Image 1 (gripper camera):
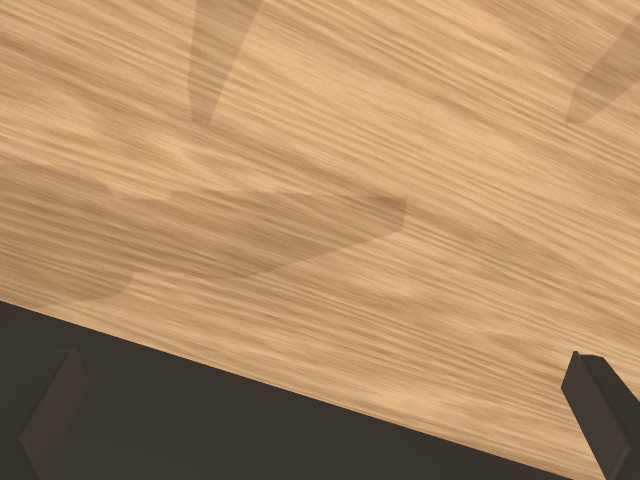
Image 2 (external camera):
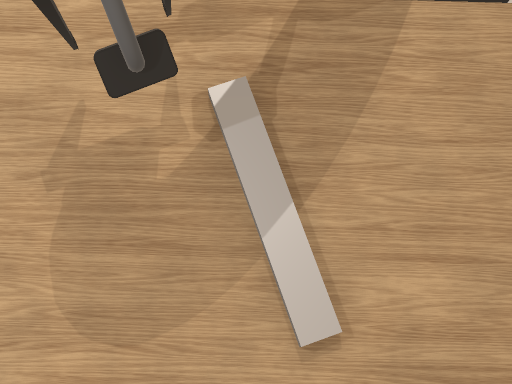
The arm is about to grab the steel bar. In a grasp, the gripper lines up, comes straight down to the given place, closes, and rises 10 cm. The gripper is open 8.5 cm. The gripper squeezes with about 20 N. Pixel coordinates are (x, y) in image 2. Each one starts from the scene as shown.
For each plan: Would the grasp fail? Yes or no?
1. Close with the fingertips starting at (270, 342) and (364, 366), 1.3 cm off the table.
Yes
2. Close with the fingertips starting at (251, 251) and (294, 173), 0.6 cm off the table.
Yes
